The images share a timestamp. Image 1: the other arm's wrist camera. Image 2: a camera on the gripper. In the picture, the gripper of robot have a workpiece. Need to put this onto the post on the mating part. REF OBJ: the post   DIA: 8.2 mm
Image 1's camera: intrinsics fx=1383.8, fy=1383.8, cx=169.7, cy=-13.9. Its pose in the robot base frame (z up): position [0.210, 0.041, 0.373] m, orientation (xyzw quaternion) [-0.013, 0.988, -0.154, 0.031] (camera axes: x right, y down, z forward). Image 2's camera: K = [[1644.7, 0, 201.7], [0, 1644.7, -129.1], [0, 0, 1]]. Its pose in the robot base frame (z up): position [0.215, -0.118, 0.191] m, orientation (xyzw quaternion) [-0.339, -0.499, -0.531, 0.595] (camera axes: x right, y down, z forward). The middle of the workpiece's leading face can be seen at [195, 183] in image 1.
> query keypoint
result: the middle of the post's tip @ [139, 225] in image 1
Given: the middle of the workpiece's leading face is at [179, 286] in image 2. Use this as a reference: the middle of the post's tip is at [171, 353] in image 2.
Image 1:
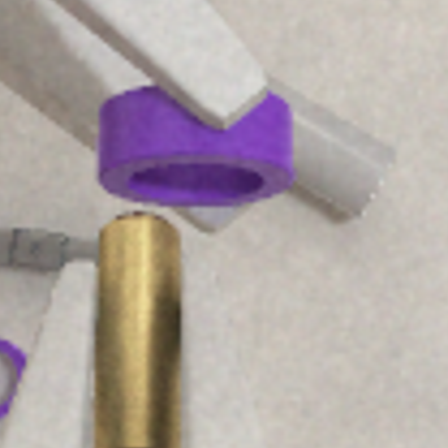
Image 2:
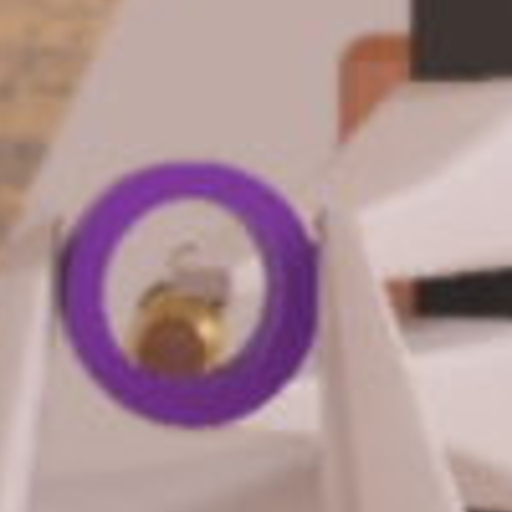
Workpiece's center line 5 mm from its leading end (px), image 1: [195, 136]
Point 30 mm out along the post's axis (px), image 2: [156, 399]
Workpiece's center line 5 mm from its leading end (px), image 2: [190, 290]
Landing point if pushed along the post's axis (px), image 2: [180, 283]
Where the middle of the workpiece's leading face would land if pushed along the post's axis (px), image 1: [196, 222]
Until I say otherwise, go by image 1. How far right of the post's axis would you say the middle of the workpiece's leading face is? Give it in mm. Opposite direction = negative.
5.8
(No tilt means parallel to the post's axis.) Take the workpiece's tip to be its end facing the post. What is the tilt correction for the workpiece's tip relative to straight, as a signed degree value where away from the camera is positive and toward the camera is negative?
-12°
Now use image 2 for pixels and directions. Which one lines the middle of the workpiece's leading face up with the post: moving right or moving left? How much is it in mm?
Left, 0.7 mm
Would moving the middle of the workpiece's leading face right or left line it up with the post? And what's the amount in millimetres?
Left, 0.7 mm
